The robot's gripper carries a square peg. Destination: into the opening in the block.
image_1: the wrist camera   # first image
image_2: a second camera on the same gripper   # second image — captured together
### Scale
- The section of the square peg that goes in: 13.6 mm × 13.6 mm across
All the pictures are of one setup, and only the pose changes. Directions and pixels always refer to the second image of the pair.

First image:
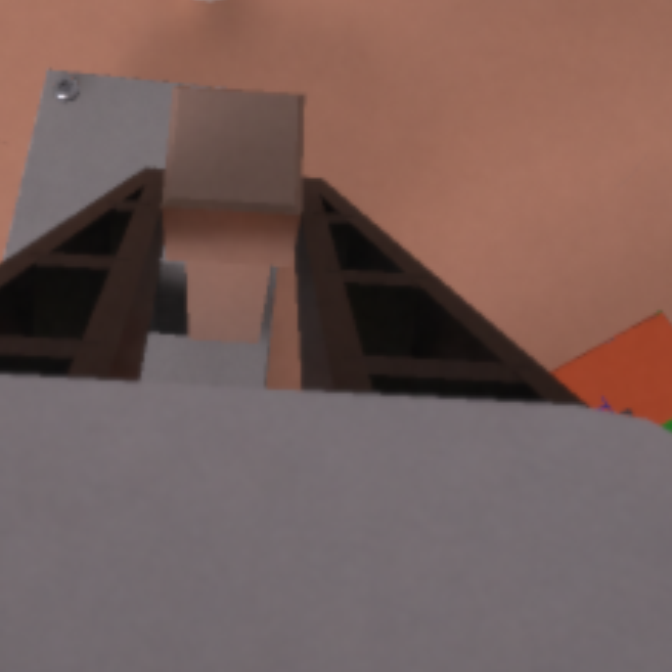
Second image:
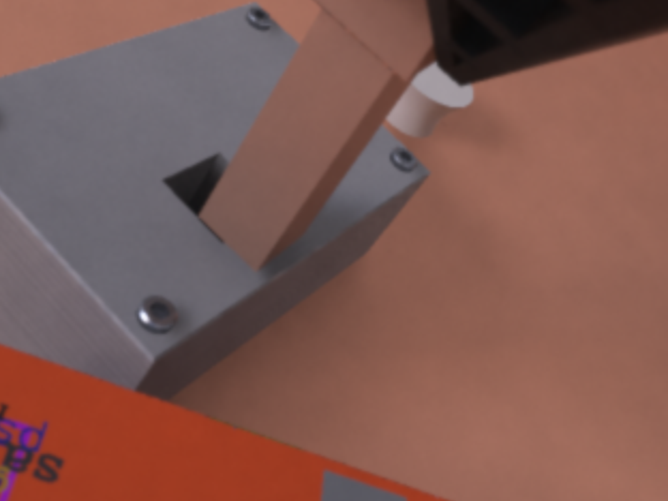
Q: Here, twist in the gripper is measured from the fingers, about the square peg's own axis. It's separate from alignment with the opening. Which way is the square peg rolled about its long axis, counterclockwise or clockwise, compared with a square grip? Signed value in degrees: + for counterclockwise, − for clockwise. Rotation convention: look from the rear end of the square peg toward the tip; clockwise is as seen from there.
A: 0
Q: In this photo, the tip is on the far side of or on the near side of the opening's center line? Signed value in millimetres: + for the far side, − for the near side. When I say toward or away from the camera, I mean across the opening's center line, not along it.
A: -4.4
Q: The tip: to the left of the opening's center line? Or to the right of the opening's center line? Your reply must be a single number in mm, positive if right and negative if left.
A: +7.3
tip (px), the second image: [251, 227]
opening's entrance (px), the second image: [221, 196]

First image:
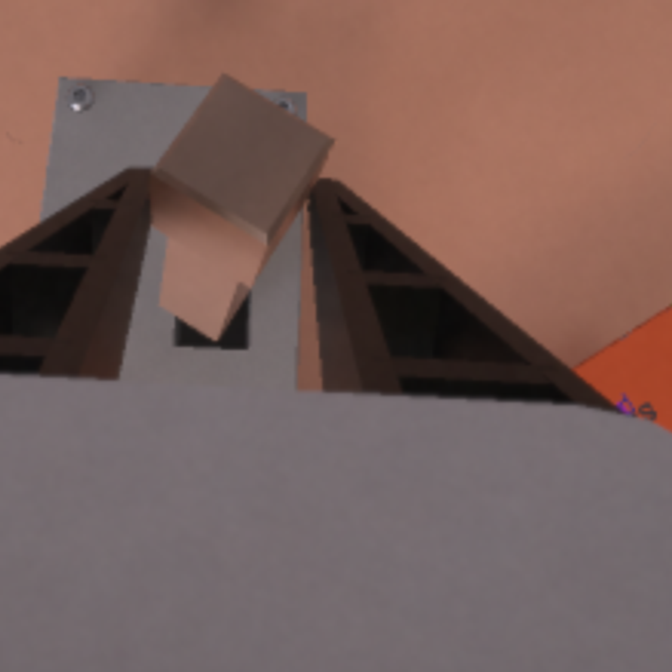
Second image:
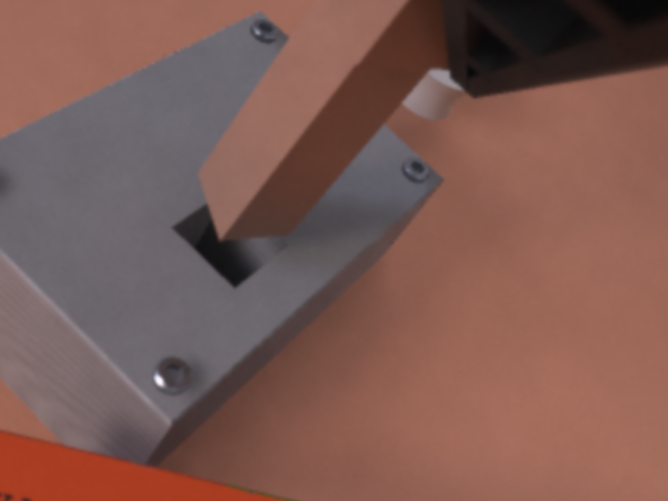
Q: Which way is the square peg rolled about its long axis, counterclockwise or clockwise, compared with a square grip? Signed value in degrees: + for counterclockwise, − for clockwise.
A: -29
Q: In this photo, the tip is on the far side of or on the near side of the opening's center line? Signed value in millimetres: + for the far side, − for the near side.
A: +1.7
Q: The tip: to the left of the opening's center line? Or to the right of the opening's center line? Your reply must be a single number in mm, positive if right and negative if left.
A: -1.2
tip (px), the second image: [243, 205]
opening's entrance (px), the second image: [231, 236]

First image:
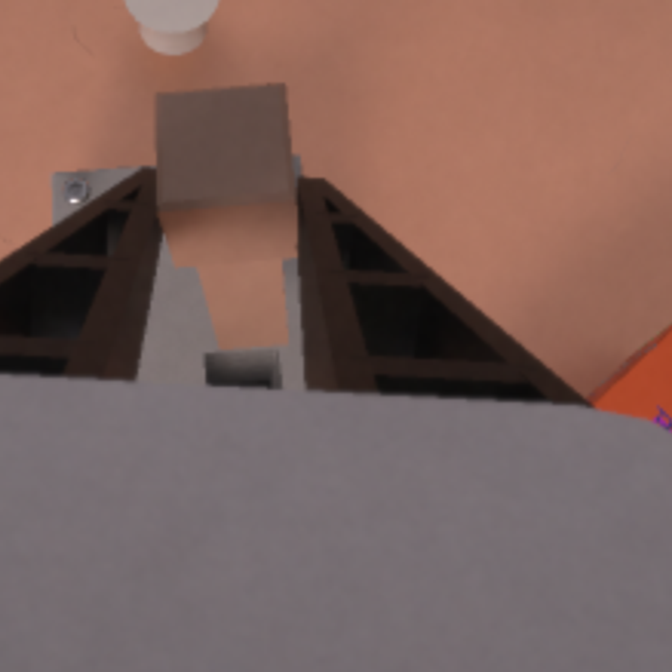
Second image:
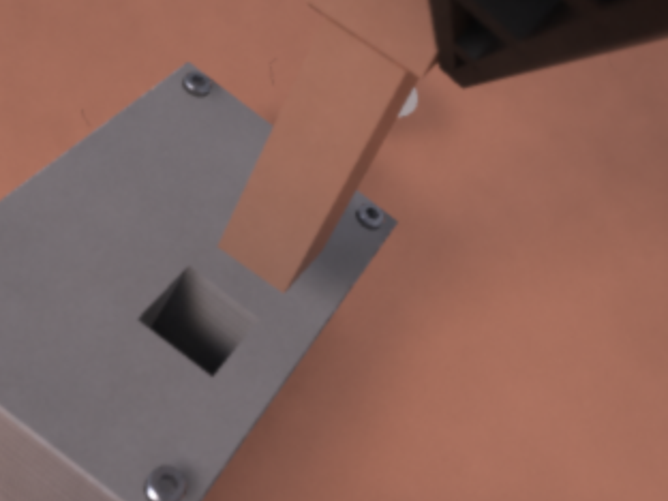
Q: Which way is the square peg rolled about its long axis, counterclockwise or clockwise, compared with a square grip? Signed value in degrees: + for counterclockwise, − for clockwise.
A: +6
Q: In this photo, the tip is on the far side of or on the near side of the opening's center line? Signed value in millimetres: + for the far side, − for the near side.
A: +11.0
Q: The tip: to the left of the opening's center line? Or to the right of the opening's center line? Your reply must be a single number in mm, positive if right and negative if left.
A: +3.3
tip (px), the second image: [270, 250]
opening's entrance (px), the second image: [200, 319]
